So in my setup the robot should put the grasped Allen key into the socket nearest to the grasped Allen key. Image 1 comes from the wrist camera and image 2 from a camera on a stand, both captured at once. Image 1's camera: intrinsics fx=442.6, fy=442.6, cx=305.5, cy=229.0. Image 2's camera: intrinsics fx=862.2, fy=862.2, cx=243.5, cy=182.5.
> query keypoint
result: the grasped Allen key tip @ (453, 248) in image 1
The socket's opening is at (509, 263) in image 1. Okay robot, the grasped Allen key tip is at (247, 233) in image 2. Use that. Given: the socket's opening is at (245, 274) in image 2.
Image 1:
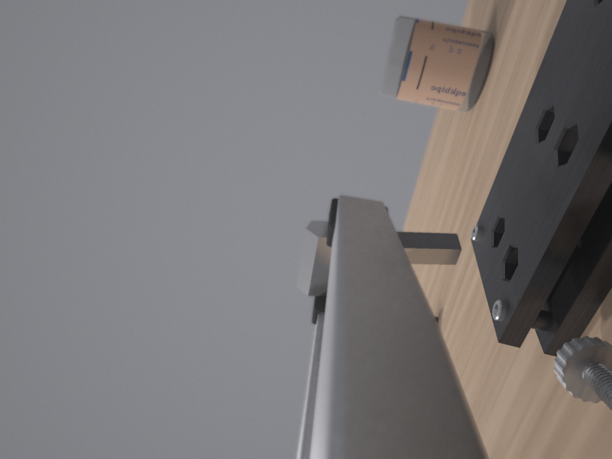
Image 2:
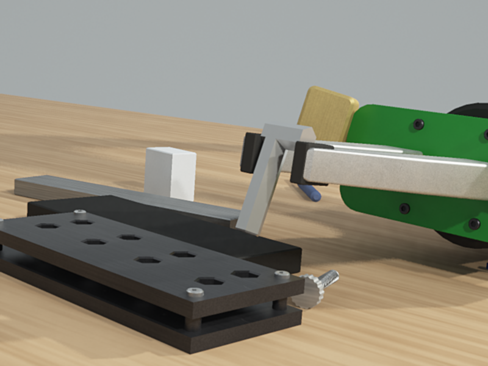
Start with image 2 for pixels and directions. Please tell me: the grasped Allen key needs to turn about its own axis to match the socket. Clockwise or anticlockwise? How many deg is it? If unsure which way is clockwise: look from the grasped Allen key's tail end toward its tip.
2° clockwise
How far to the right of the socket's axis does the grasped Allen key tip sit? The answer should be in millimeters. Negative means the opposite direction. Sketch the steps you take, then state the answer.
Tip at (247, 233), socket at (245, 274)
Gap along the axis ≈ 14.1 mm
Pushed straight in, it lands at (244, 274)
Its miss has a component of 1.5 px to the left
Scale that way ≈ 3.0 px/mm
Offset = 1.5 / 3.0 = 0.5 mm
Answer: -0.5
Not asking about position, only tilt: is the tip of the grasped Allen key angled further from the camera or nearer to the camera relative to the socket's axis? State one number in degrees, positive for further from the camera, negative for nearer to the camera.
-15
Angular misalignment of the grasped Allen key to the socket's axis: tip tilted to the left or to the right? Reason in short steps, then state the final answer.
Tip at (247, 233)
30 mm back along its center line: (275, 148)
If it were straight, that would be at (253, 143)
The difference has a component of 22.5 px to the right
At about 3.03 px/mm, that's 22.5 / 3.03 = 7.4 mm
Its tail end leans asin(7.4 / 30) = 14° that way, so its tip points to the left
Answer: left
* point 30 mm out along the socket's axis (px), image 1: (391, 236)
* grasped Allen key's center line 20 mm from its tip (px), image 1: (379, 246)
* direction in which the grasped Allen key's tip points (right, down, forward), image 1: [0.98, 0.03, 0.22]
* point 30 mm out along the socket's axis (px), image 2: (251, 185)
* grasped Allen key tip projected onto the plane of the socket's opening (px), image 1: (509, 261)
